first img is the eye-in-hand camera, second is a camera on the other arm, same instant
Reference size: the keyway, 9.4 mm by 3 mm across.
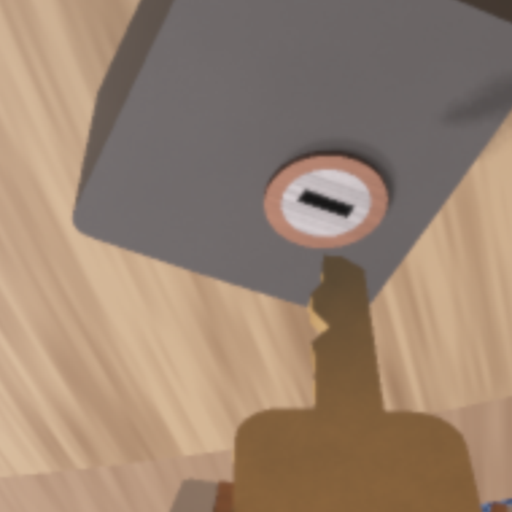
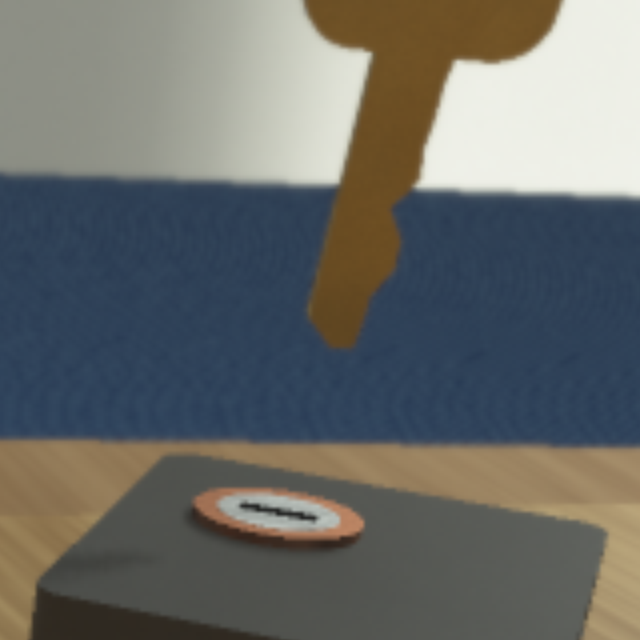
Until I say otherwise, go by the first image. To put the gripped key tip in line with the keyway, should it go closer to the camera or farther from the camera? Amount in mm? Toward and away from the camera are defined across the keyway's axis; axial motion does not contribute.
8.8 mm farther
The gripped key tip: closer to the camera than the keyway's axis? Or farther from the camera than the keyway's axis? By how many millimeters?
8.8 mm closer
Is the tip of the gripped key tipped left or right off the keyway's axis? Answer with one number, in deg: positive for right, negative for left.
0
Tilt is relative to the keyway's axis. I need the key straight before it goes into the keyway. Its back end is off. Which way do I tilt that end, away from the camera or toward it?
Away from the camera.
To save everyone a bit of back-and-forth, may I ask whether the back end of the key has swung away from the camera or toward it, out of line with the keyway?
Toward
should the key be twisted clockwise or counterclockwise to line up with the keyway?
clockwise
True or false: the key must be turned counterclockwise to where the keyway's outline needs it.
False
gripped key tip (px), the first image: x=331, y=262
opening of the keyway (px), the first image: x=326, y=203
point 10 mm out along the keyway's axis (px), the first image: x=330, y=245
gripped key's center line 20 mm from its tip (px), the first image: x=340, y=351
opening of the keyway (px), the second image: x=278, y=512
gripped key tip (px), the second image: x=339, y=344
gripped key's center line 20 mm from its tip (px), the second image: x=384, y=171
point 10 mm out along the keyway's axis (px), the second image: x=293, y=431
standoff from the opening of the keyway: 22.7 mm
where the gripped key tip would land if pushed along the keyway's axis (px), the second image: x=303, y=535
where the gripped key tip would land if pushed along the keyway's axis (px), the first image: x=322, y=162
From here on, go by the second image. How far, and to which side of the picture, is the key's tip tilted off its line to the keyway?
4° to the left
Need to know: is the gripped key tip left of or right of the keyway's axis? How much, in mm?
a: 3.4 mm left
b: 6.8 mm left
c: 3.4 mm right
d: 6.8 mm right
c
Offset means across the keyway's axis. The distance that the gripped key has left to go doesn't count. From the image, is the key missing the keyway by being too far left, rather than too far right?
No
